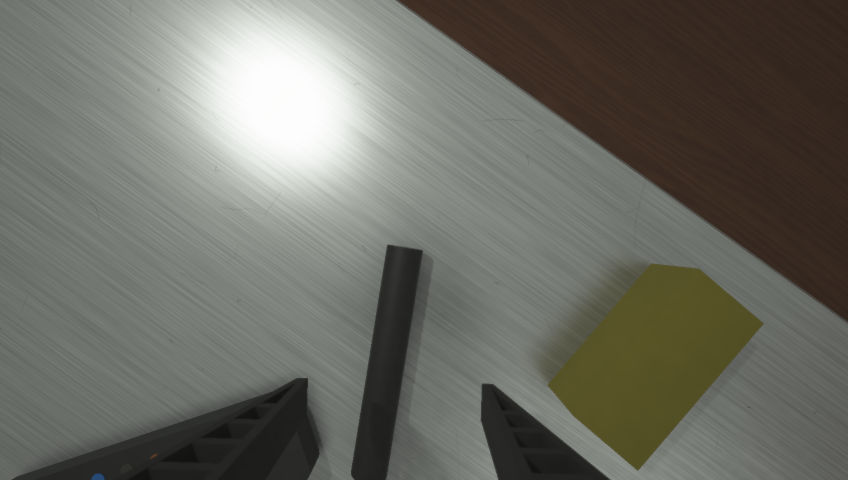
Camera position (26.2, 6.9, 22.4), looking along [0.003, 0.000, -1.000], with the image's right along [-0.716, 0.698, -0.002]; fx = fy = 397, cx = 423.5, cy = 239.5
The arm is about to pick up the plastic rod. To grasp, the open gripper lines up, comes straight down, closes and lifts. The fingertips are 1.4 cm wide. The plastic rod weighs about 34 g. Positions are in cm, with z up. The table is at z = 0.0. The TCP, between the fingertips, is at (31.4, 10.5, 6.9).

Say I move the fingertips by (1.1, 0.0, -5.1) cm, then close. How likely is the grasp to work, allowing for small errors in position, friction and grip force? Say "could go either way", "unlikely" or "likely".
unlikely

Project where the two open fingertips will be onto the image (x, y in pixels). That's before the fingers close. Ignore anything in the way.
(321, 371) and (452, 375)
